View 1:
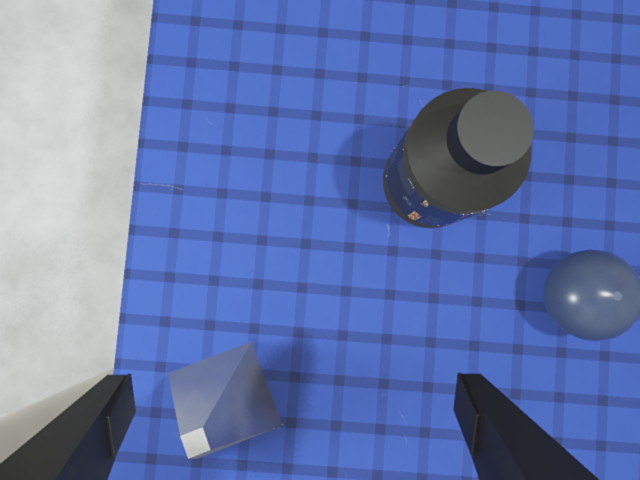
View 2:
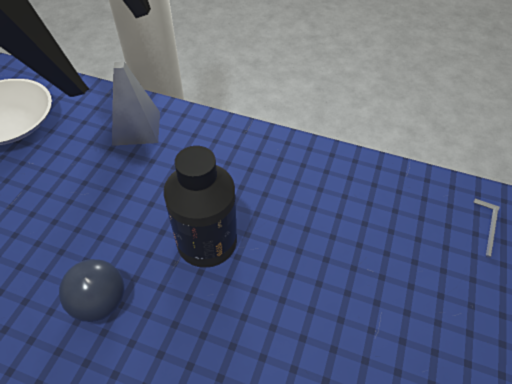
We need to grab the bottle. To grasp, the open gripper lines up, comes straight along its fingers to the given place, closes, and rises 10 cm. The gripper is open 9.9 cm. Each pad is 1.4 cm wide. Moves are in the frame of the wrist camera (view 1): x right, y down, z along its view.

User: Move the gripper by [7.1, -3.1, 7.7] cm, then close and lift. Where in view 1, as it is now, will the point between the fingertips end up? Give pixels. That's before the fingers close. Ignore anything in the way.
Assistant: [461, 276]

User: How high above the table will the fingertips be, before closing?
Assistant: 5.4 cm

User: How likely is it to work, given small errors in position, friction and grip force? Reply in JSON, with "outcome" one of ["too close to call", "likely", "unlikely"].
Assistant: {"outcome": "unlikely"}

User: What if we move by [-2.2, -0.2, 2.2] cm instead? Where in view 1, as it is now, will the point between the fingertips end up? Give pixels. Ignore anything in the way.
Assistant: [234, 369]
